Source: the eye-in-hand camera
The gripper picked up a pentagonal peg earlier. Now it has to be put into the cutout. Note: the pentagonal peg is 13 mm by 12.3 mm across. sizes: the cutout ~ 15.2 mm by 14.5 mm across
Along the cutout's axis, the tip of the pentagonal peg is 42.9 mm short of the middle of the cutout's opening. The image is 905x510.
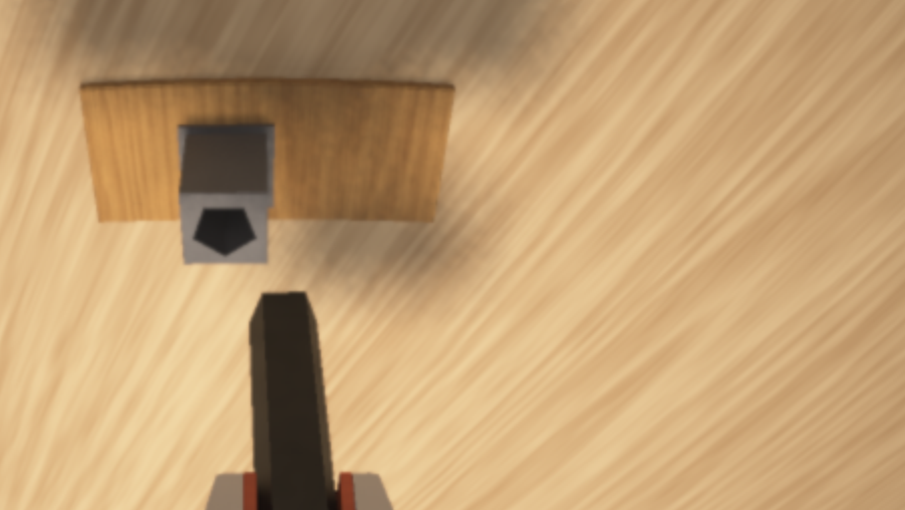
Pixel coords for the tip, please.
(283, 313)
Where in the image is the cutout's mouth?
(224, 230)
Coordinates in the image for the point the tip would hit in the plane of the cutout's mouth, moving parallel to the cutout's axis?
(278, 186)
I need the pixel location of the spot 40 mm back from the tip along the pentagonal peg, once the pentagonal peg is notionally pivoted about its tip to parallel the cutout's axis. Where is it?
(289, 488)
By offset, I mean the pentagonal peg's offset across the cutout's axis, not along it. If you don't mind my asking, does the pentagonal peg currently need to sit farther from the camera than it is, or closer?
farther
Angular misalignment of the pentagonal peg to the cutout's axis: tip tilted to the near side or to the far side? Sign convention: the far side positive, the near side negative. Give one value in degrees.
-1
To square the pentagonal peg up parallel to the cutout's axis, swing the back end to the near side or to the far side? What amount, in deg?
Near side, 1°
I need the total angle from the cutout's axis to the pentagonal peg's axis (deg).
2°
